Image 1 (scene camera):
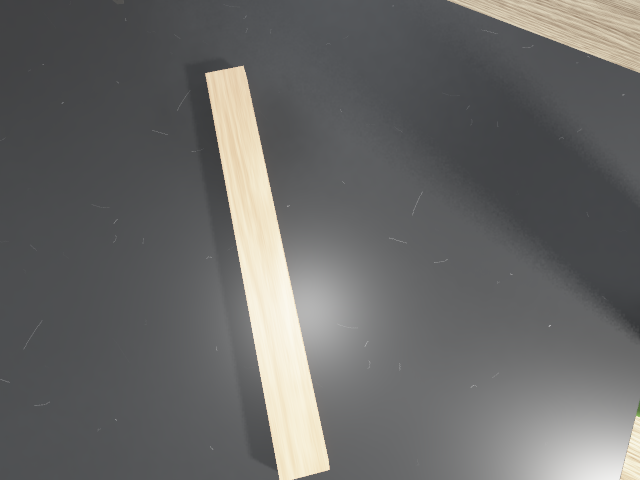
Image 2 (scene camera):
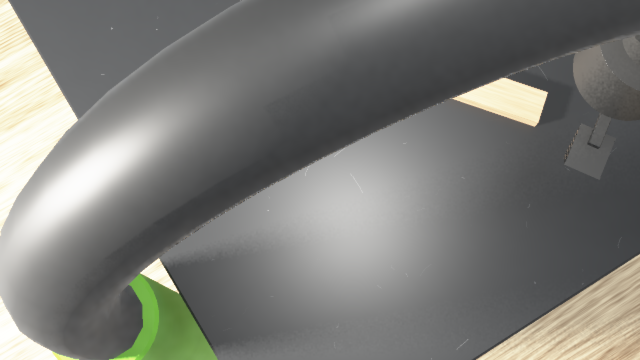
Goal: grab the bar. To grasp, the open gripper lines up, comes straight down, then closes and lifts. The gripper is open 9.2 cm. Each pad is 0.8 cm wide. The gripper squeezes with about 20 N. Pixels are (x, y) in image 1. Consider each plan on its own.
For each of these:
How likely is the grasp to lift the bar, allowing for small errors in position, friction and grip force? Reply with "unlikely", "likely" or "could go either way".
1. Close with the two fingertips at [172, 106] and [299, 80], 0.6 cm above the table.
likely
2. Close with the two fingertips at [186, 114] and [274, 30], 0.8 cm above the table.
unlikely
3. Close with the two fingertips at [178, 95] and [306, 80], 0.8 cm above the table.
likely
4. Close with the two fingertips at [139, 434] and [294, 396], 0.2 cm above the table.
unlikely
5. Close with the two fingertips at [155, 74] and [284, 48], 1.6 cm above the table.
unlikely
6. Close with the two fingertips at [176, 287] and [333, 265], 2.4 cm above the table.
unlikely
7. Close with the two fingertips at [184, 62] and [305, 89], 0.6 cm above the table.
unlikely
